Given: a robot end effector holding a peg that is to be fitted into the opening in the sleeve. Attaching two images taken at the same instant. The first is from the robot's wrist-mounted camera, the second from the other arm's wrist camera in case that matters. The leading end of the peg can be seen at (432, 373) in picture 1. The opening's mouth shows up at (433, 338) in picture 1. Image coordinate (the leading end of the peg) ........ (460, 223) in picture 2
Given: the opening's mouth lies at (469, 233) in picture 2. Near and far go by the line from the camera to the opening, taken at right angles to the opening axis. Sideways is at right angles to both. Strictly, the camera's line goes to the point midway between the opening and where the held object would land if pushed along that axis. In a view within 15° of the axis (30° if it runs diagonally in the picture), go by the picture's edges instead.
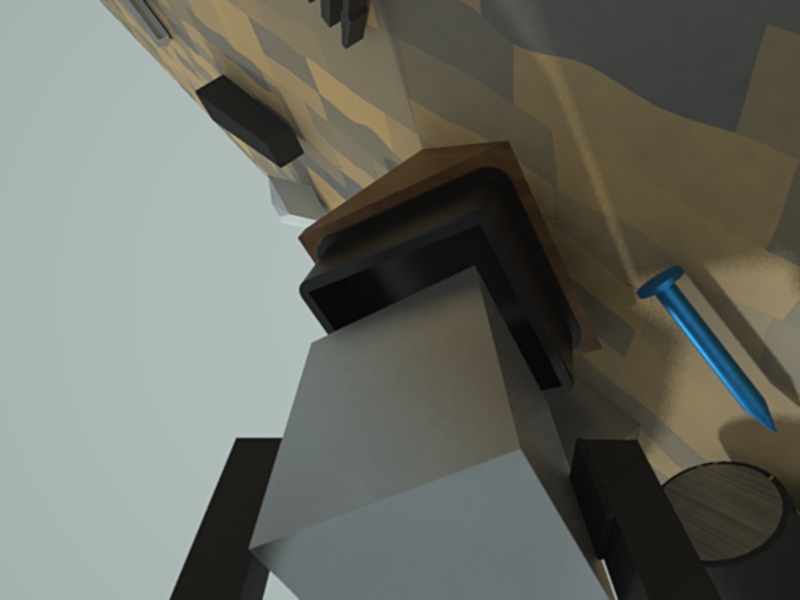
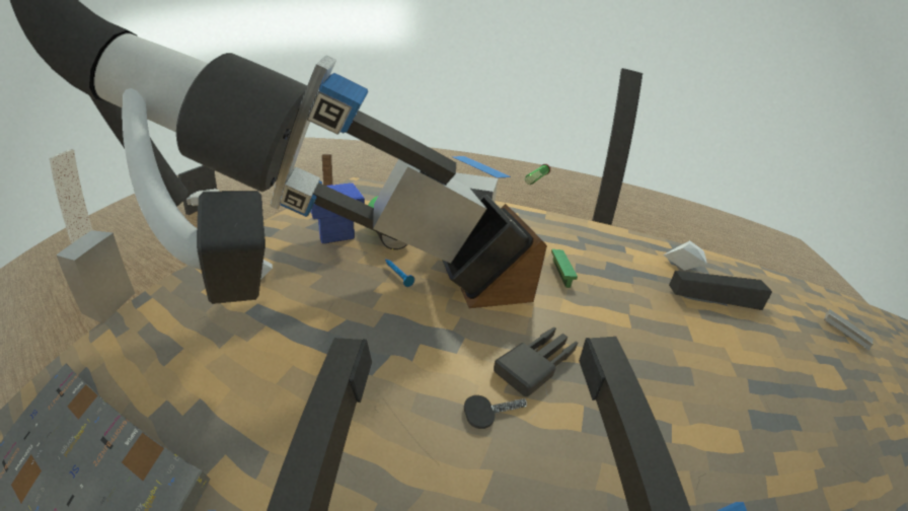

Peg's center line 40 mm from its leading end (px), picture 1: (441, 540)
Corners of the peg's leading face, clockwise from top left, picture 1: (311, 342), (474, 265), (546, 401), (397, 459)
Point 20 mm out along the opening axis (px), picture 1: (414, 403)
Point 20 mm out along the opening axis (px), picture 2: (446, 213)
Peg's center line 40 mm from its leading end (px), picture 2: (400, 193)
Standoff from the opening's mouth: 7.5 mm
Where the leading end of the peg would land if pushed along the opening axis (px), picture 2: (468, 230)
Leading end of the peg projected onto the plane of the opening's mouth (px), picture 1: (438, 350)

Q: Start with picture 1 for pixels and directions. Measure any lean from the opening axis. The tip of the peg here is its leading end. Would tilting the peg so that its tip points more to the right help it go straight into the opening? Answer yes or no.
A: yes

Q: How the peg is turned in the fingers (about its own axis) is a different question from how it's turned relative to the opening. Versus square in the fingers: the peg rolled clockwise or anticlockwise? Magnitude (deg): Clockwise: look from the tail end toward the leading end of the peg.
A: Anticlockwise, 28 degrees

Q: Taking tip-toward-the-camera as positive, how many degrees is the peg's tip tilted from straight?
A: -8 degrees

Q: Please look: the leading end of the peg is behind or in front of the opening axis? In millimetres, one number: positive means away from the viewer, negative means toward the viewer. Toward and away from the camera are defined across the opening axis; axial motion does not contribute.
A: 2.9

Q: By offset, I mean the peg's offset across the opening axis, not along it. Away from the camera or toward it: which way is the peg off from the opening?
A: away

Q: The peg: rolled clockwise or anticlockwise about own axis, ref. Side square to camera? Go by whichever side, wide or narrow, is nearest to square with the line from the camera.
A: Anticlockwise

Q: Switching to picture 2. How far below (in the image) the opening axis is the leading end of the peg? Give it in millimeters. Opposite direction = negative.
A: -1.1

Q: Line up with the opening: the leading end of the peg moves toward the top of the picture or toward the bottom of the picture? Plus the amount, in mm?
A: Down, 1.1 mm

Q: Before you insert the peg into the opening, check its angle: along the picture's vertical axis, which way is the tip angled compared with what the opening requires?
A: Up

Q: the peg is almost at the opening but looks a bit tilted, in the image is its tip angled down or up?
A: its tip is angled up.
